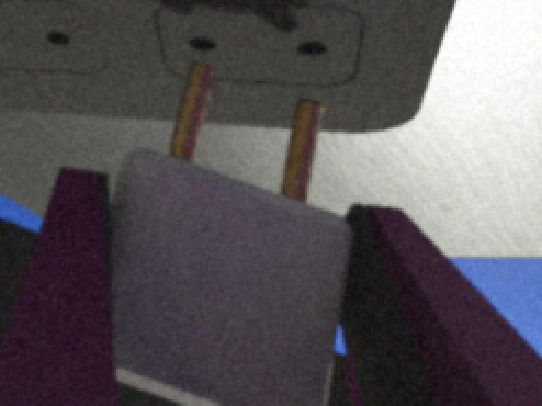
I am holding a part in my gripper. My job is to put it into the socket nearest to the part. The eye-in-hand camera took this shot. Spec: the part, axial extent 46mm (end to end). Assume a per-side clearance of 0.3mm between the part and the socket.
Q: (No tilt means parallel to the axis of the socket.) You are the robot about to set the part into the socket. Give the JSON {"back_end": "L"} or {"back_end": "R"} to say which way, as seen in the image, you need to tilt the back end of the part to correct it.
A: {"back_end": "R"}
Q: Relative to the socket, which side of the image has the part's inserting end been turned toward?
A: Right
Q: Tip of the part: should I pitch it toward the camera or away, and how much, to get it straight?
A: Away, 17°
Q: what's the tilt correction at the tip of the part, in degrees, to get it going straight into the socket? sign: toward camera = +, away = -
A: -17°
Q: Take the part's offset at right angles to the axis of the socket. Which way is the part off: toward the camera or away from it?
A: Toward the camera, 1 mm.
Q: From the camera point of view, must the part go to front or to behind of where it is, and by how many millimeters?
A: To behind, 1 mm
